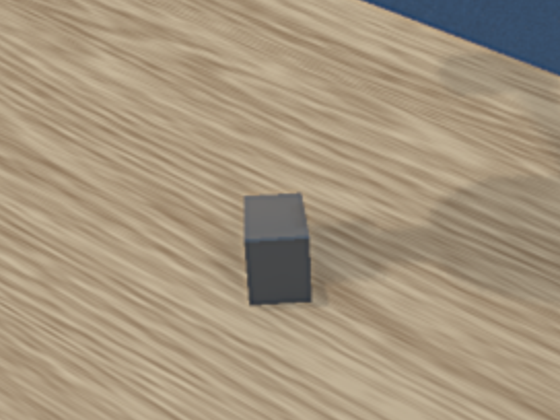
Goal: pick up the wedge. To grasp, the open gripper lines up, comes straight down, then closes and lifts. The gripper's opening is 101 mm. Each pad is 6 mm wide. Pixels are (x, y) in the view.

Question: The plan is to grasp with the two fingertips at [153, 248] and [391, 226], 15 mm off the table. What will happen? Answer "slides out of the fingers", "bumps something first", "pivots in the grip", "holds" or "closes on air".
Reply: holds
